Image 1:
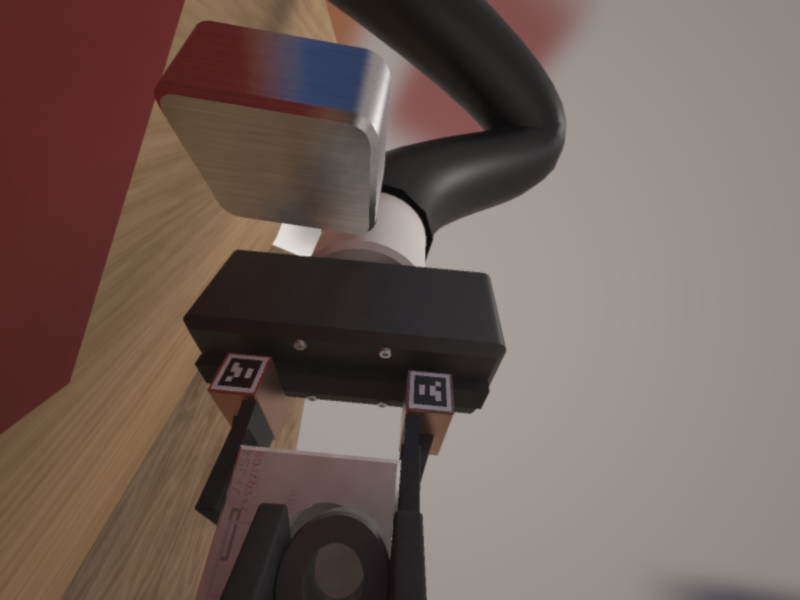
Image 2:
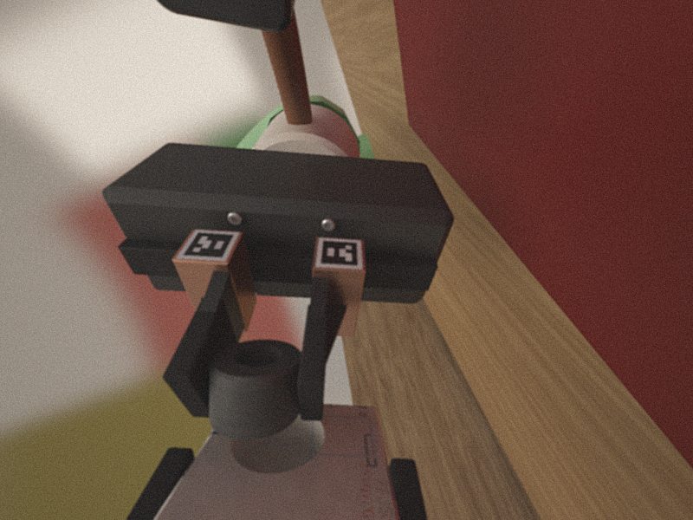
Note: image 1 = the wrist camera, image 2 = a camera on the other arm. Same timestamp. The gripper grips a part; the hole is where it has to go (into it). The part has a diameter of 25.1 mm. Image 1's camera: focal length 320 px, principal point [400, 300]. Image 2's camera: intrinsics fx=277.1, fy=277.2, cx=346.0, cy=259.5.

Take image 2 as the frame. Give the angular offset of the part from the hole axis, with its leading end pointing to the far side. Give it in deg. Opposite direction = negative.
+0.5
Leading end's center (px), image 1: [340, 564]
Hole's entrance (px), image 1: [320, 559]
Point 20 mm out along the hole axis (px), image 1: [305, 578]
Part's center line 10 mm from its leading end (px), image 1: [336, 574]
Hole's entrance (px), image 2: [279, 434]
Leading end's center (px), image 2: [257, 408]
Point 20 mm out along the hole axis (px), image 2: [282, 370]
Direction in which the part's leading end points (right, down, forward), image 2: [-0.06, 0.99, 0.10]
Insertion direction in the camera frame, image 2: [-0.07, 0.99, 0.09]
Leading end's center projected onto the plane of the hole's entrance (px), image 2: [256, 435]
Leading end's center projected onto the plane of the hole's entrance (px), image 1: [344, 557]
